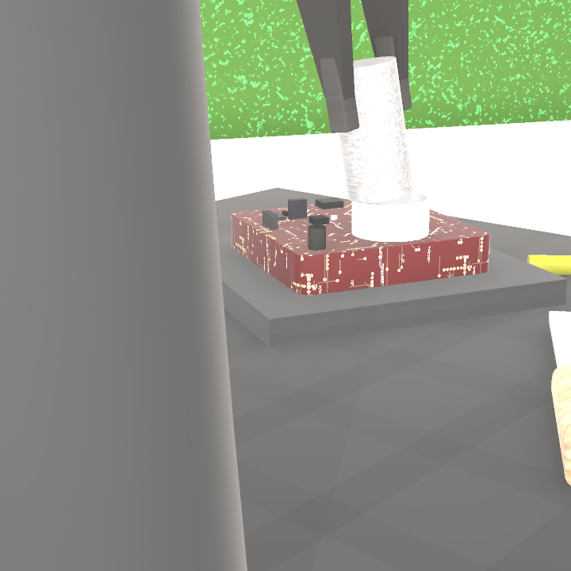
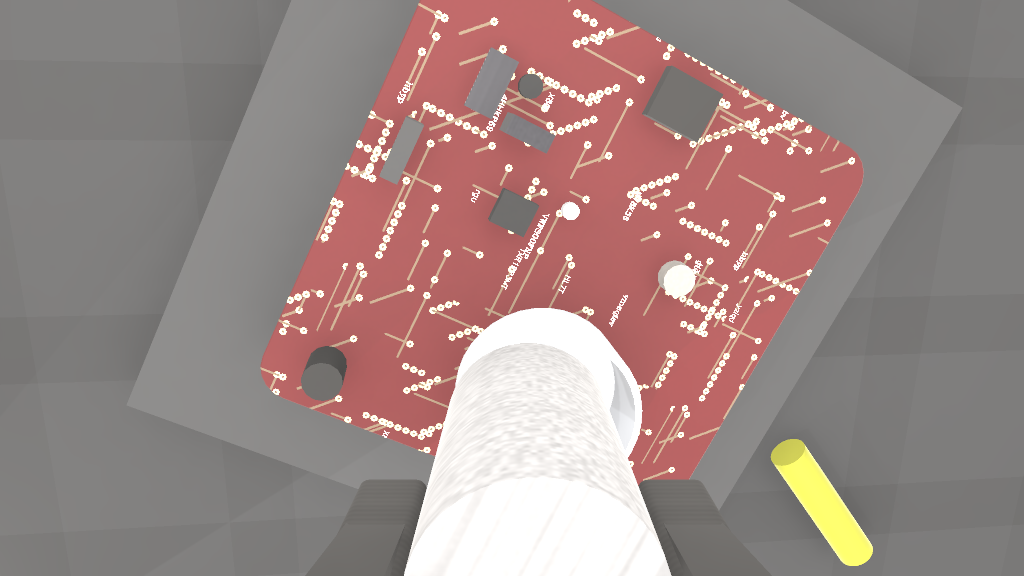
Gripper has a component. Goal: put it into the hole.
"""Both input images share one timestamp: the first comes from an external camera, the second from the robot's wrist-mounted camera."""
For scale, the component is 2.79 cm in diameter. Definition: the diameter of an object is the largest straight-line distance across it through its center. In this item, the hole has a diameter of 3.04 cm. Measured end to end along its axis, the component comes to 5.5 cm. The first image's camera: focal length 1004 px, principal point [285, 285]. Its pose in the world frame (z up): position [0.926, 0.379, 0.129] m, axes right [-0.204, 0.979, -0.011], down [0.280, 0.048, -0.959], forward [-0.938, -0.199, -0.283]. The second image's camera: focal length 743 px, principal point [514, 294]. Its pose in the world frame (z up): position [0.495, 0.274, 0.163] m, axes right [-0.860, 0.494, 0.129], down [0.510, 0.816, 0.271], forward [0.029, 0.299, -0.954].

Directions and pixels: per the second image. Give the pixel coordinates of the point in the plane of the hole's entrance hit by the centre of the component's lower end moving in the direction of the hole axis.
[525, 414]
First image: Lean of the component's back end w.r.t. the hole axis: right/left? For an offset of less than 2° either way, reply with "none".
left
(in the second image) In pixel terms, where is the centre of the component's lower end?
[527, 420]
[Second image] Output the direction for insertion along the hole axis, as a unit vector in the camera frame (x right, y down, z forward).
[-0.13, -0.27, 0.95]
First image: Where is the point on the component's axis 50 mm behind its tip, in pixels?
[363, 75]
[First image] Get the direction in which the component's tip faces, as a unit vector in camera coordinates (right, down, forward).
[0.17, 0.94, 0.31]
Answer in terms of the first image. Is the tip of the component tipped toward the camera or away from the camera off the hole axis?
away
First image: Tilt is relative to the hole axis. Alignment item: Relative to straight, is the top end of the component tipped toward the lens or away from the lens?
The top end is tipped 3° toward the lens.
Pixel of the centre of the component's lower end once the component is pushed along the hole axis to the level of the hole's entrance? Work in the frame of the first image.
[380, 198]
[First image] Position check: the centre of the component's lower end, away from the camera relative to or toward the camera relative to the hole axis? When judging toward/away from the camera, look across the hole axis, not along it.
toward
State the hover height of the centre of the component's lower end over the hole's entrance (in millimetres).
2.3 mm
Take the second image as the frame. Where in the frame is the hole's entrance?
[552, 421]
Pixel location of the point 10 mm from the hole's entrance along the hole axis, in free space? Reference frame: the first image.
[391, 174]
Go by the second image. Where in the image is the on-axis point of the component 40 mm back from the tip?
[533, 533]
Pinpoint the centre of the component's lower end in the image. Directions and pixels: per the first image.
[380, 193]
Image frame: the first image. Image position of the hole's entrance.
[390, 197]
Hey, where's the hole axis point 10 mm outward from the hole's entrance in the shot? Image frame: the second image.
[563, 447]
